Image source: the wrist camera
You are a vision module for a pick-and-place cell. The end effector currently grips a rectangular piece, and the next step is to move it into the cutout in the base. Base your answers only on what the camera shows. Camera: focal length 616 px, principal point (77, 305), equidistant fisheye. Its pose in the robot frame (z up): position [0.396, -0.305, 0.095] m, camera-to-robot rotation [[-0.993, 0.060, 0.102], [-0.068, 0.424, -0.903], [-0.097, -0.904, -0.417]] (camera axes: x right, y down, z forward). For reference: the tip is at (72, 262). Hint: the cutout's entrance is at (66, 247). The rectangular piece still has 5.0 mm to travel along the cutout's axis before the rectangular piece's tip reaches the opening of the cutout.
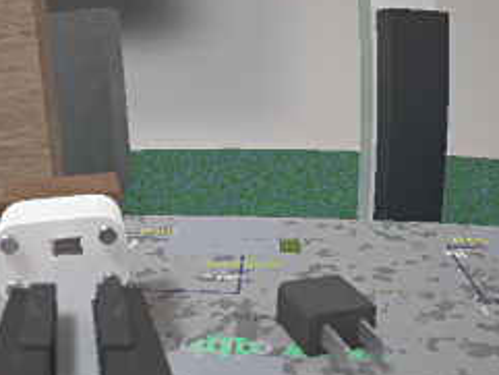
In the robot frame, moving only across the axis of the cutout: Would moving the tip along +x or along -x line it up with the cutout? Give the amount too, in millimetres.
1.4 mm +x
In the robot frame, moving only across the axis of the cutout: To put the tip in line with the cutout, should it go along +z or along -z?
+z
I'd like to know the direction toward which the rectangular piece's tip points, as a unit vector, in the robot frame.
[0.09, -1.00, 0.01]
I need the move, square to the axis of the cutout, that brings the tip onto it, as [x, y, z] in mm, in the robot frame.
[1.4, 0.1, 2.7]
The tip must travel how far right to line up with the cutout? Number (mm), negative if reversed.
-1.7
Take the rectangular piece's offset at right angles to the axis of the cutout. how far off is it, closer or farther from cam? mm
farther, 2.5 mm
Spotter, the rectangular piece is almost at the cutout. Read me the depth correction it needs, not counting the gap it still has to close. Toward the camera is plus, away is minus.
+2.5 mm
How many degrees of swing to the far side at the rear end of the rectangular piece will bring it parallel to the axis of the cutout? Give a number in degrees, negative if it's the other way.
0
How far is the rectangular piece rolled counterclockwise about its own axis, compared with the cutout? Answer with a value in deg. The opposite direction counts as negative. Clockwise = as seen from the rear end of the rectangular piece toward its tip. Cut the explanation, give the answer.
-6
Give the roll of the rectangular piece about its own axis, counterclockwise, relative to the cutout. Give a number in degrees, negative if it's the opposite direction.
-6
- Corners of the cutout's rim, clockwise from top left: (50, 240), (81, 237), (83, 255), (52, 258)
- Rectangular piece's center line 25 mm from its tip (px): (74, 301)
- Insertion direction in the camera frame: [0.00, -0.42, 0.91]
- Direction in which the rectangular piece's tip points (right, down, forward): [-0.02, -0.43, 0.90]
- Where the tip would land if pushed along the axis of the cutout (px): (72, 256)
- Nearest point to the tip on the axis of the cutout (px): (66, 254)
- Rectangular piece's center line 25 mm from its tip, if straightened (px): (72, 300)
